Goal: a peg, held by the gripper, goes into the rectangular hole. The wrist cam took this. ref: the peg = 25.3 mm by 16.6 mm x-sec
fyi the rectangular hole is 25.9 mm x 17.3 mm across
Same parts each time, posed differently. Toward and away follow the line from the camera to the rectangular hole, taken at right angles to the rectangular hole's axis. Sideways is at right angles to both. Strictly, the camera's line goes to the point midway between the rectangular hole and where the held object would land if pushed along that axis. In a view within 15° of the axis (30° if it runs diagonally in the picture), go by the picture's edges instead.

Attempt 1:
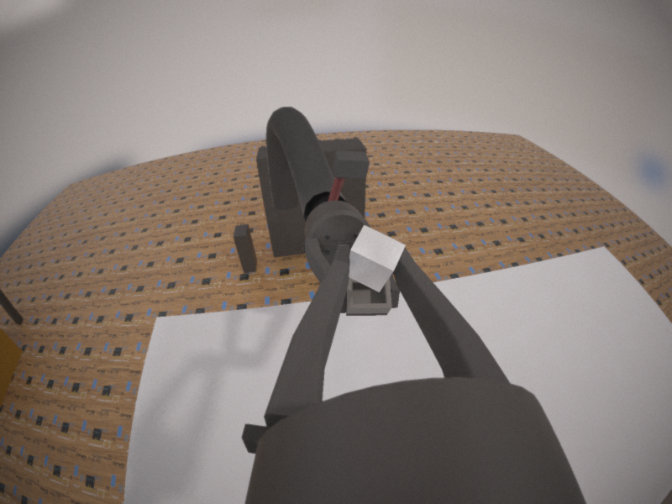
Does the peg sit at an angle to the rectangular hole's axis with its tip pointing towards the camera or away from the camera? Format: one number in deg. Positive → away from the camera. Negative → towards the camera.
+6
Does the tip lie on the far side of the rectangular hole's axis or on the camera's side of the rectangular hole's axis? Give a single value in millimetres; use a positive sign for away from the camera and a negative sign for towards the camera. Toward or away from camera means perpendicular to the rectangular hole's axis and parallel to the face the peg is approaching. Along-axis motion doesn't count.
+1.5
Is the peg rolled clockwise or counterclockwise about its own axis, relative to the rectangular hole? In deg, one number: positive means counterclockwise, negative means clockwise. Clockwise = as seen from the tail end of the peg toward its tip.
-28
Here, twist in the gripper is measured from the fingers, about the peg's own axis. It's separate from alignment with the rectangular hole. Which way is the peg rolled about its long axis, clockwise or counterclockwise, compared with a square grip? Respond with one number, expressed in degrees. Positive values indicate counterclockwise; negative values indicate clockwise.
-25
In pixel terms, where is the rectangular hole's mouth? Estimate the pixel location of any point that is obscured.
[369, 292]
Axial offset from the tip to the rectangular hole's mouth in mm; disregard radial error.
30.3 mm

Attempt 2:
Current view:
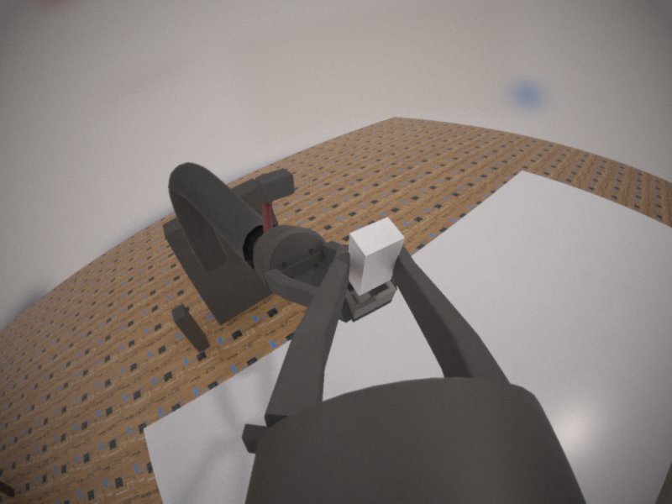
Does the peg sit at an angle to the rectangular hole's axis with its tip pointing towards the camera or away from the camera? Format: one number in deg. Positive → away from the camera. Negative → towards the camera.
0
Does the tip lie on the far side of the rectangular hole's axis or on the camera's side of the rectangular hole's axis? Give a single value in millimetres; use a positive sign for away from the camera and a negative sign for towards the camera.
-0.1
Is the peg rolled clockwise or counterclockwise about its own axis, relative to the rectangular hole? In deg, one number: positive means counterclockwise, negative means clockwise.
0
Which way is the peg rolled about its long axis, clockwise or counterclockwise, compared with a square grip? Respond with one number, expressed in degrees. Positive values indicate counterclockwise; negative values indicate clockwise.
+30
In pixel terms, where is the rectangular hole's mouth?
[366, 285]
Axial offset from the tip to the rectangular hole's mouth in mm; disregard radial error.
11.7 mm

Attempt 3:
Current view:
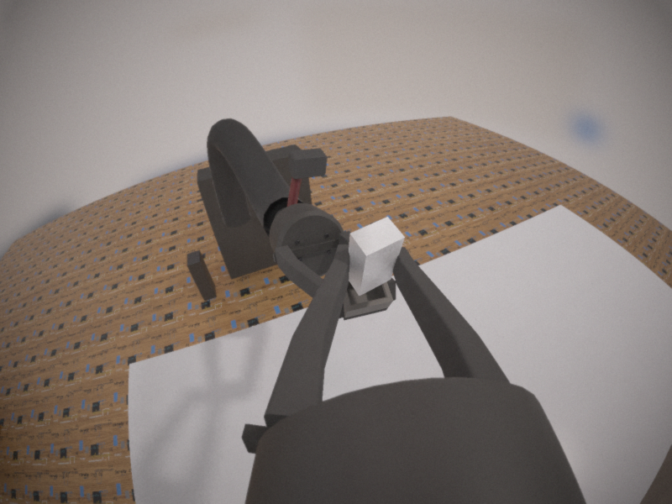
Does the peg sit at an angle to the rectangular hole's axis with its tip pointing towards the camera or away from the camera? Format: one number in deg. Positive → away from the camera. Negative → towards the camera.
-3
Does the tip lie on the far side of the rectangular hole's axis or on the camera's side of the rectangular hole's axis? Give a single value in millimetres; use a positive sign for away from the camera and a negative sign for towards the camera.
+3.0
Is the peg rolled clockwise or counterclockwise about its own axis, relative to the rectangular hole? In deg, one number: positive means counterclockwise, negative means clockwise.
+15
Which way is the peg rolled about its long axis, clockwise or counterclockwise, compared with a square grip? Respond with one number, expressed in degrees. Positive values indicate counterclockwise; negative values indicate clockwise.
+31
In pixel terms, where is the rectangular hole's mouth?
[365, 289]
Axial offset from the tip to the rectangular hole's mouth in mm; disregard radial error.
12.6 mm

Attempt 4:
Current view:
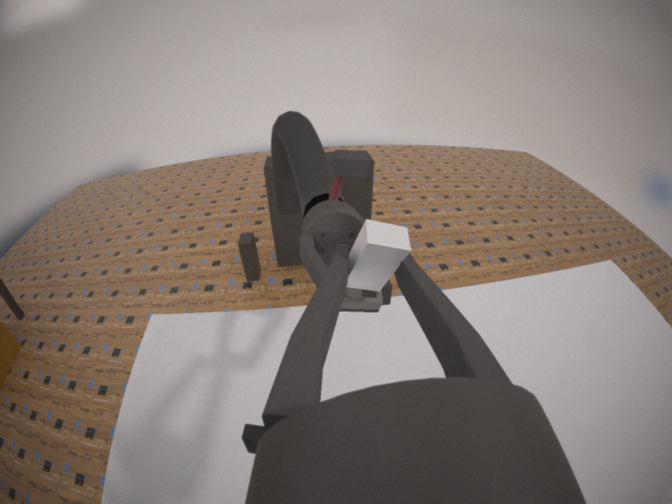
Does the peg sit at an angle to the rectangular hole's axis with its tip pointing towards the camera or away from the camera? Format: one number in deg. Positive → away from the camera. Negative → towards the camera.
-9
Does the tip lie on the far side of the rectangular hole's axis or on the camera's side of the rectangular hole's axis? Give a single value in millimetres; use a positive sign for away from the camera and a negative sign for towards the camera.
-2.5
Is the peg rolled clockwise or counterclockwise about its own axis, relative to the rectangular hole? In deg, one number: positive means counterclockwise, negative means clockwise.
0
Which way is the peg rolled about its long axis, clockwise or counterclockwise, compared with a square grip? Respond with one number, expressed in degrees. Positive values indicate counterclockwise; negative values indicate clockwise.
+1
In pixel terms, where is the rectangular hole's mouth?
[358, 285]
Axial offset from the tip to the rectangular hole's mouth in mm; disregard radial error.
18.4 mm

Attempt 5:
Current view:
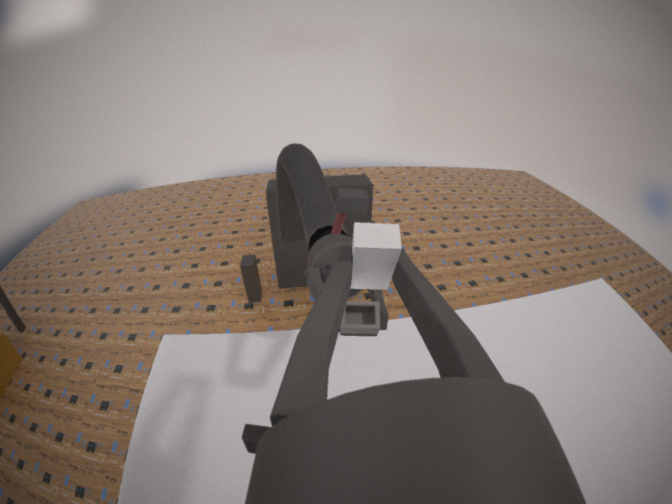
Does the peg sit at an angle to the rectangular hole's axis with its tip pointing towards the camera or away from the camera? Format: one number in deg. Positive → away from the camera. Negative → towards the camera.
0
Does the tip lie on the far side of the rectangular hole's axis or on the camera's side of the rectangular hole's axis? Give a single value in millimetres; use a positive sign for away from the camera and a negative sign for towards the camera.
0.0
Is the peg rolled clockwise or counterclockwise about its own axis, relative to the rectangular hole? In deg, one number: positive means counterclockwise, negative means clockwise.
0
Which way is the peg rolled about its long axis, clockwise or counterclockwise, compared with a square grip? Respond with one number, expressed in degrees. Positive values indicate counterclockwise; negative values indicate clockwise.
0
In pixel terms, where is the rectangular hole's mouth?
[360, 314]
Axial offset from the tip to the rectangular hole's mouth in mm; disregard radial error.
66.4 mm
